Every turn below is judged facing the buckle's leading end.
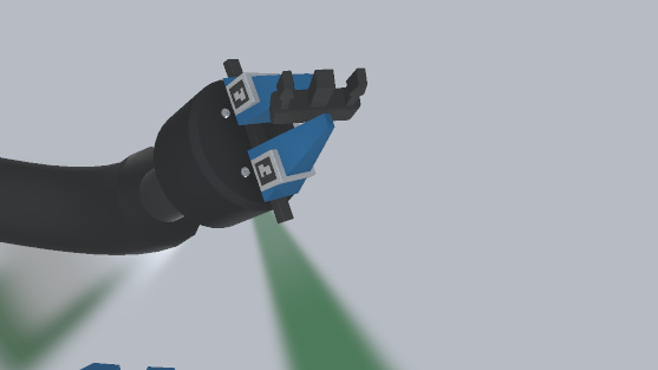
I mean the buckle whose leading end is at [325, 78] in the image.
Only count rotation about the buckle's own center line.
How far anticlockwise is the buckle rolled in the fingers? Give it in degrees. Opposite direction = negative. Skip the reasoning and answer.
-14

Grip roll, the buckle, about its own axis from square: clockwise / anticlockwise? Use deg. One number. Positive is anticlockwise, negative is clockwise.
-14

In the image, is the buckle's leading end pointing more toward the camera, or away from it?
Toward
